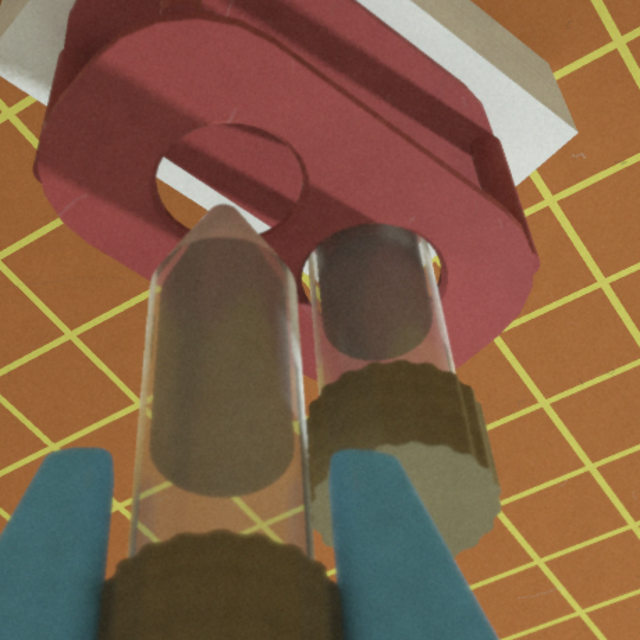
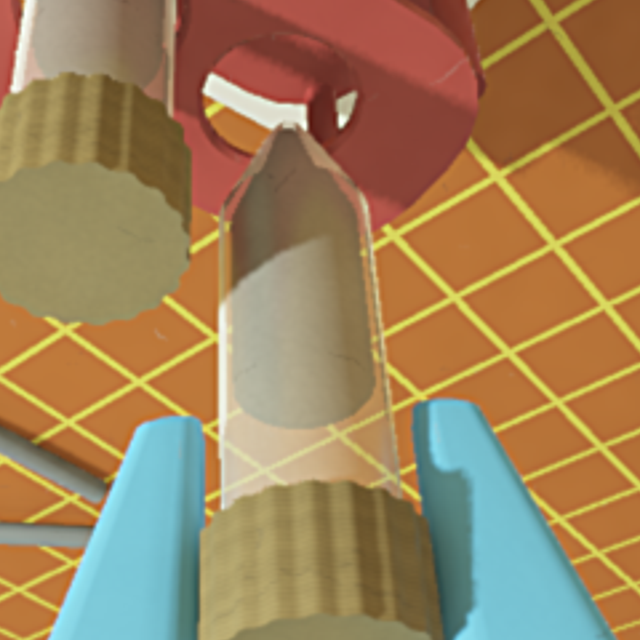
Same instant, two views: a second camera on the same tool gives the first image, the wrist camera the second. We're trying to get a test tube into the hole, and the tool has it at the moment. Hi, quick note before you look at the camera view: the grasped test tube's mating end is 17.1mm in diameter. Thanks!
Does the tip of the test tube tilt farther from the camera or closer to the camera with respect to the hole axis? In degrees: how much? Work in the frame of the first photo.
0 degrees
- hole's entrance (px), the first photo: (229,189)
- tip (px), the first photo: (223,217)
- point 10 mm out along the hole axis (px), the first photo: (229,235)
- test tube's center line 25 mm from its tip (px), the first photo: (222,351)
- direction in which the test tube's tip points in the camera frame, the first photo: [0.01, -0.60, 0.80]
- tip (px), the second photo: (288,135)
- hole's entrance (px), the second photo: (279,105)
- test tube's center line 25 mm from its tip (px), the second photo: (297,284)
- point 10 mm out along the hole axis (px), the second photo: (283,158)
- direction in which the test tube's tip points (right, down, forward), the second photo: [0.00, -0.81, 0.59]
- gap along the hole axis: 6 mm
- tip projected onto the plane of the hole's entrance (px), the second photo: (286,104)
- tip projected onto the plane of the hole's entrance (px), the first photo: (223,189)
